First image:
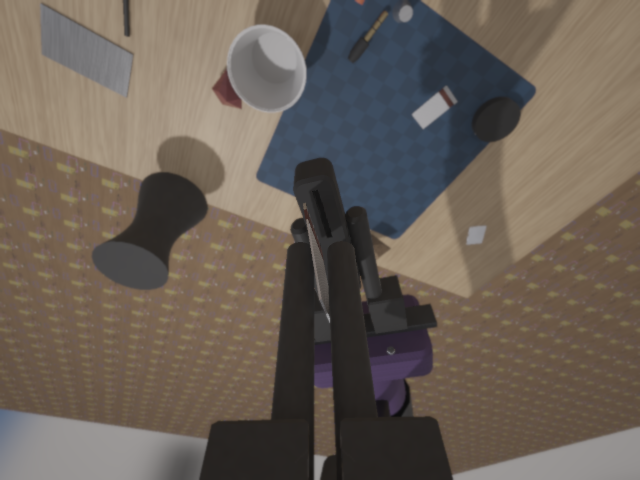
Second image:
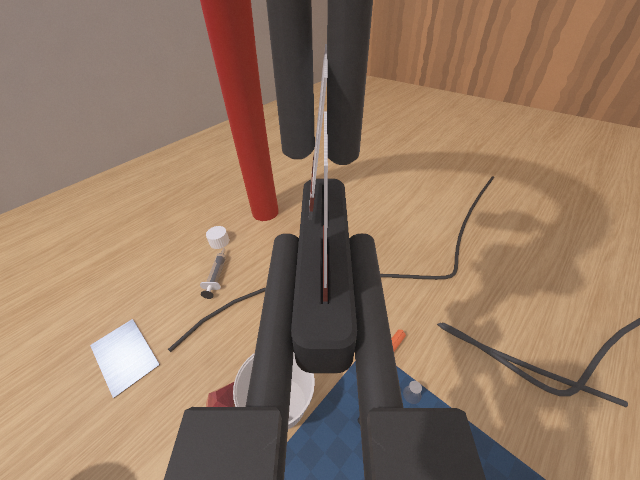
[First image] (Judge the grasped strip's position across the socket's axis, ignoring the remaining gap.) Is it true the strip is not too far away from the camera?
No
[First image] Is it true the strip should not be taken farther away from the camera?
Yes
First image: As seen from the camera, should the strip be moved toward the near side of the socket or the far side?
near
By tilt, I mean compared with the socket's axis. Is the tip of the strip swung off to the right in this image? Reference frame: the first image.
No.
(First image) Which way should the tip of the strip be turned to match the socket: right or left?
Right
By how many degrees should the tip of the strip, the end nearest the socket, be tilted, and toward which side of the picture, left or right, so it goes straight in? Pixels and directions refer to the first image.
7.2° to the right
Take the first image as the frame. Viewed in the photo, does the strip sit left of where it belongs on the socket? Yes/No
Yes
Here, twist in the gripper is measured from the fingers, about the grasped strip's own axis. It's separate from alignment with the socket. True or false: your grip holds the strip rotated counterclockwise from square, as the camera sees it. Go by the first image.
True
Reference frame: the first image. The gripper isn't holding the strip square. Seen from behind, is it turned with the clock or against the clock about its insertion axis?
It's turned against the clock.
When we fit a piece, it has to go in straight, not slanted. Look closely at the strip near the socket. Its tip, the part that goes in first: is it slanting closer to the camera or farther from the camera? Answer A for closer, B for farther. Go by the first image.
A
